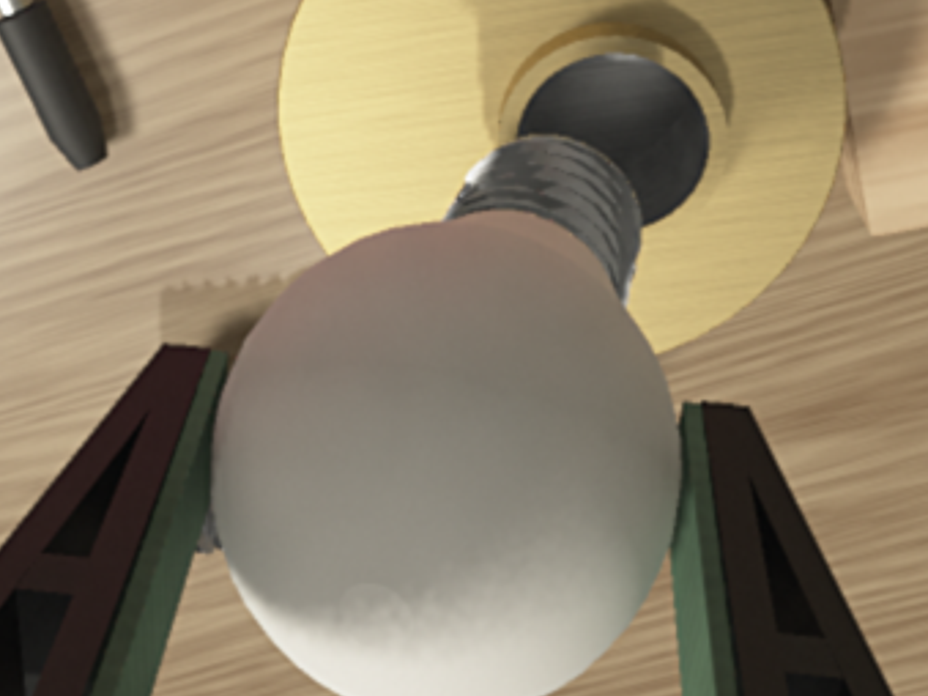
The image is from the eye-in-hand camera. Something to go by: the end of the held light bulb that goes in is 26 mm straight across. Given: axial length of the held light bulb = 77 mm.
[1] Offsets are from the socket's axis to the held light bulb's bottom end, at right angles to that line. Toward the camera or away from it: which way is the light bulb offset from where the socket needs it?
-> Away
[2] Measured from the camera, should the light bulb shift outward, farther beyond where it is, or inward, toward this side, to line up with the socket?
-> Inward
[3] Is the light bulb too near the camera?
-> No
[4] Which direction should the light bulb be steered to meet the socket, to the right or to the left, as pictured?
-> It should be steered to the right.
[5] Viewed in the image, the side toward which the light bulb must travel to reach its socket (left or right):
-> Right
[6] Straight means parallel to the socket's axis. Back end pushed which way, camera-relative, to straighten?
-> Away from the camera.
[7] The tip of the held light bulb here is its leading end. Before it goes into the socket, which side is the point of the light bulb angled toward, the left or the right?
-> It's angled toward the right.
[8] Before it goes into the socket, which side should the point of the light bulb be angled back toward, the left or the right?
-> It should be angled back toward the left.
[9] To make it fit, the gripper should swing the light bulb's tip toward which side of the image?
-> Left
